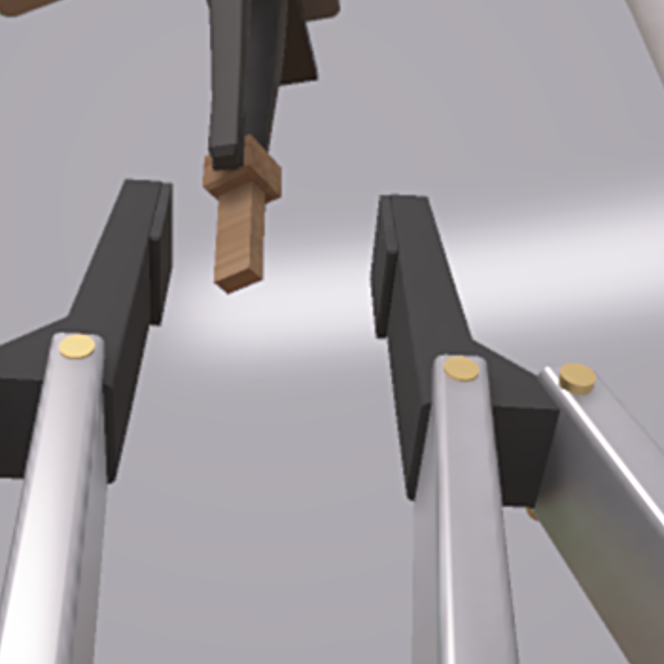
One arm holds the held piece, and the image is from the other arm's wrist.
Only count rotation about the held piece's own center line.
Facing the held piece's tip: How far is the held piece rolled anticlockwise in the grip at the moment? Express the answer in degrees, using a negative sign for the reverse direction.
22
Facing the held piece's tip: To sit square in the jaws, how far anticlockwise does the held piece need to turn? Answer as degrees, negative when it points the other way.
-22
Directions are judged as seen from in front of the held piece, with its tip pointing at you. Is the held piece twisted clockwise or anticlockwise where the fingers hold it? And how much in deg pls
22° anticlockwise
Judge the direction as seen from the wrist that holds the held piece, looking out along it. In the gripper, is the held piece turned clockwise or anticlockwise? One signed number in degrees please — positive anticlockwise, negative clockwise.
-22
